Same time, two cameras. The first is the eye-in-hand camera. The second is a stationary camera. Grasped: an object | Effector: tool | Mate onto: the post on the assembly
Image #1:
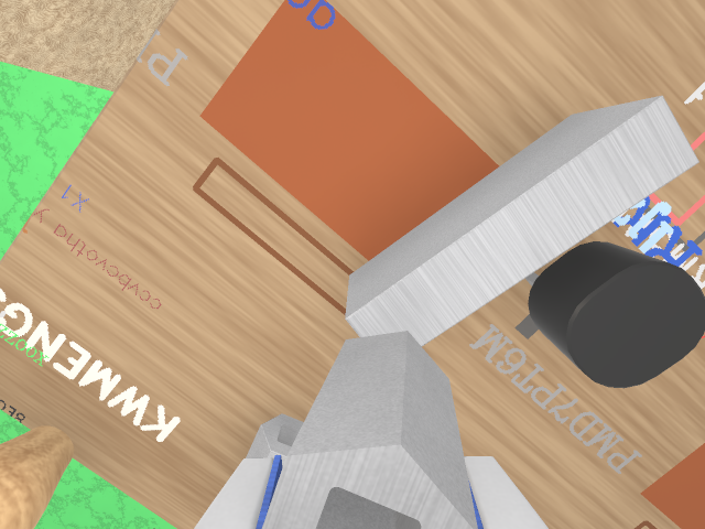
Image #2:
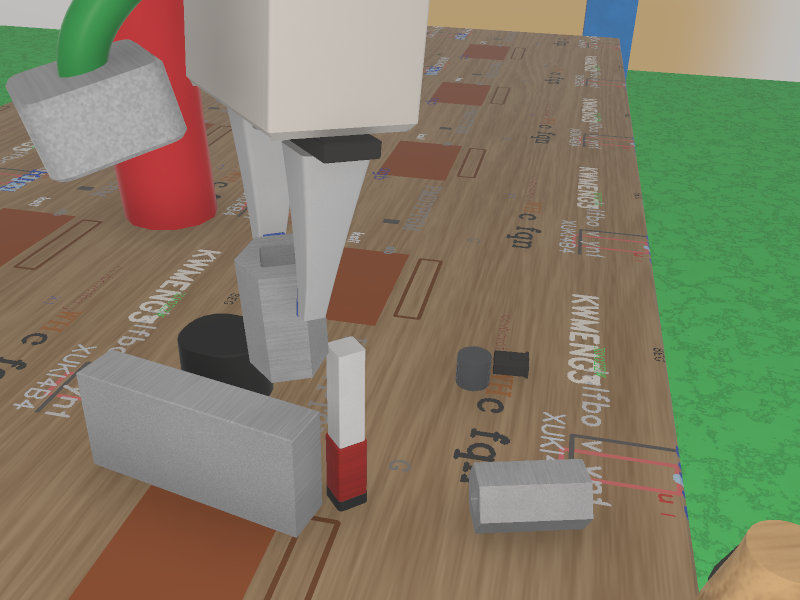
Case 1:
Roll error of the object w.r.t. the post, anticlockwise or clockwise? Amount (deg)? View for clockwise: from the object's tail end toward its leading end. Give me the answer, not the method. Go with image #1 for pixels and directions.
clockwise, 20 degrees
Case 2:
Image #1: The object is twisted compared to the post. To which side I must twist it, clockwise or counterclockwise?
Counterclockwise
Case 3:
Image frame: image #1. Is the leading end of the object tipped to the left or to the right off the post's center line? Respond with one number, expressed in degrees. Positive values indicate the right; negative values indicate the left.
+7
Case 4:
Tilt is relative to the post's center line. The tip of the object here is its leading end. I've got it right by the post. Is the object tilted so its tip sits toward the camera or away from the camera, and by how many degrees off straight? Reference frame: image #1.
Tip away from the camera, 7°
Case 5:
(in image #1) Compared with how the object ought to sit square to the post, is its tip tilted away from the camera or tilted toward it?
Away from the camera
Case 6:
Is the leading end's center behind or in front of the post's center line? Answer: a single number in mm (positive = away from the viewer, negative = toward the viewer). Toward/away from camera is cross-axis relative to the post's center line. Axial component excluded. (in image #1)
-25.5
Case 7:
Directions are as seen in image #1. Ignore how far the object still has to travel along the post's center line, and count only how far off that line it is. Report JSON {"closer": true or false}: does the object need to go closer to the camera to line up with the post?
{"closer": false}
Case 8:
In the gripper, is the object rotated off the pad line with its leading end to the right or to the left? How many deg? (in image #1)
right, 7 degrees
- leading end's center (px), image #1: (386, 386)
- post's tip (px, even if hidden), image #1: (389, 464)
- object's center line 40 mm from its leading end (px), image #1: (369, 493)
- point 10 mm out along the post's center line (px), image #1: (392, 492)
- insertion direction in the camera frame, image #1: [0.02, -0.24, 0.97]
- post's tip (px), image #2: (345, 346)
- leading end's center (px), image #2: (289, 357)
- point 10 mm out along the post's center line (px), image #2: (345, 325)
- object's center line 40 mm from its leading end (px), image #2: (280, 277)
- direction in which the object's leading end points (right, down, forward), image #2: [0.00, 0.79, 0.61]
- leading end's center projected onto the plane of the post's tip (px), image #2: (289, 363)
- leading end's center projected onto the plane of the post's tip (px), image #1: (385, 380)
